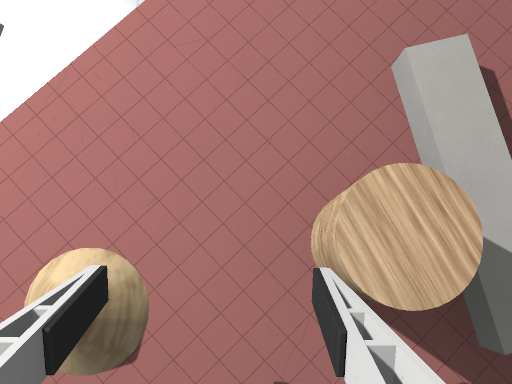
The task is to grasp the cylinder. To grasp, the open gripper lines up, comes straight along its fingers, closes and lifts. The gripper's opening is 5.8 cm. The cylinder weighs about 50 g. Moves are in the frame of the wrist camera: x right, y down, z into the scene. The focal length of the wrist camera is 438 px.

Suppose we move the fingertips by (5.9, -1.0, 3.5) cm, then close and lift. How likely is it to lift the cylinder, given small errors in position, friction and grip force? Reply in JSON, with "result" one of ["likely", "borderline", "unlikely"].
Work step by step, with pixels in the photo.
Open fingertips: (302, 234) and (460, 236)
Their height above the table: 2.6 cm
Way in: clear.
The fingers overlap it by 3.1 cm from their tips.
Width at the pads: 4.4 cm
Once gripped, the pads press on it head-on.
Weight: about 50 g
Center of mass: (382, 239)
The pads can hold that.
Answer: {"result": "likely"}
